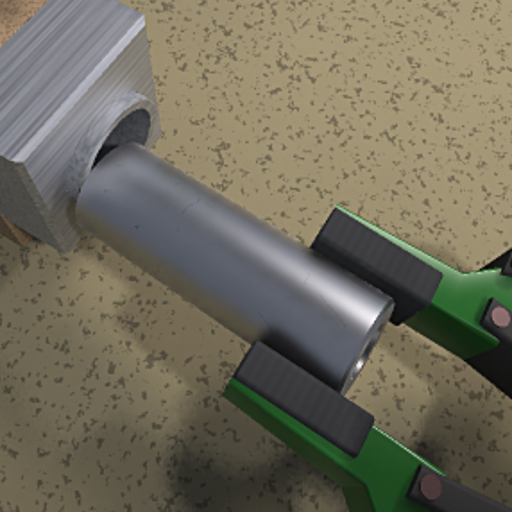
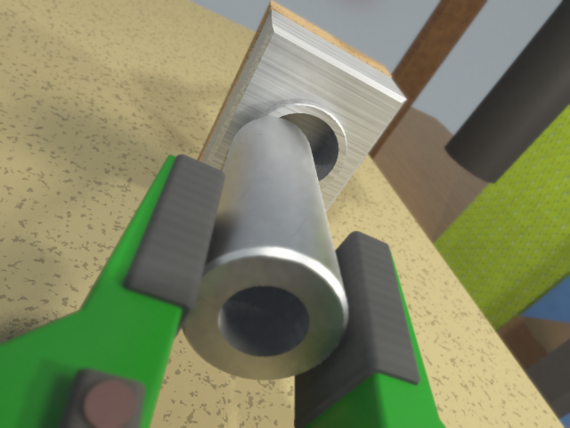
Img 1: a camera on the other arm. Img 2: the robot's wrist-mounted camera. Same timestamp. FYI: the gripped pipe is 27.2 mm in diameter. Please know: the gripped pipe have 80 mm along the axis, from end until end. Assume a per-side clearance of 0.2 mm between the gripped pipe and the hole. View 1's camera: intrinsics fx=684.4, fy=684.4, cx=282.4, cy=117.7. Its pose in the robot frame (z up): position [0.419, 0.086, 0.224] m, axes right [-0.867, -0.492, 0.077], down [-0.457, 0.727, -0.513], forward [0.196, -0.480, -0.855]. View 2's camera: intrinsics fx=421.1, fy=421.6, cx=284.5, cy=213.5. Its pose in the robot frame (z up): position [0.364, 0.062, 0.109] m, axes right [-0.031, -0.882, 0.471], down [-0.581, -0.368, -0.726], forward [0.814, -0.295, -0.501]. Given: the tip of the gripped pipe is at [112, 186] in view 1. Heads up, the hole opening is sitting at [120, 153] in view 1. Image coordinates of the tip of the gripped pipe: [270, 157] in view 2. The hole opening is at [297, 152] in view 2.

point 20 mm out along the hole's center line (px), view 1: [181, 188]
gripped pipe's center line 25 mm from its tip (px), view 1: [183, 232]
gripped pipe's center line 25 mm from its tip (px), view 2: [269, 187]
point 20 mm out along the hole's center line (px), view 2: [301, 183]
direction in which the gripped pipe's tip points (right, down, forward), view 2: [-0.02, -0.45, 0.89]
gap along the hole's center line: 2.3 mm
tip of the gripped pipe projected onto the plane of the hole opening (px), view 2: [270, 154]
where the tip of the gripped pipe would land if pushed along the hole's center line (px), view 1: [106, 182]
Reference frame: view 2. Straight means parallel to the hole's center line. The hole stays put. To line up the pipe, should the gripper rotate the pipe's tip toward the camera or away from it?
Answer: Rotate the tip 8.9° toward the camera.
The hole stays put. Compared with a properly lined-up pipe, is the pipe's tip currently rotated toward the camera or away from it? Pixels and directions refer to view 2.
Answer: The tip is rotated 8.9° away from the camera.
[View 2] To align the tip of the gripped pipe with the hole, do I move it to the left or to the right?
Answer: right
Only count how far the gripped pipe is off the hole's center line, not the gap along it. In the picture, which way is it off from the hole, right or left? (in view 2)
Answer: left
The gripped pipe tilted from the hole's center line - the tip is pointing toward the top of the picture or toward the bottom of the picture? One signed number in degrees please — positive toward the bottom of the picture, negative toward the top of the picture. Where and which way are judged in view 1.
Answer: -2.2
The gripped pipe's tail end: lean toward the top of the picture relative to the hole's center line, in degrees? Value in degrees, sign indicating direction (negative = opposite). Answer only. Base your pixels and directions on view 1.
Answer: -2.2
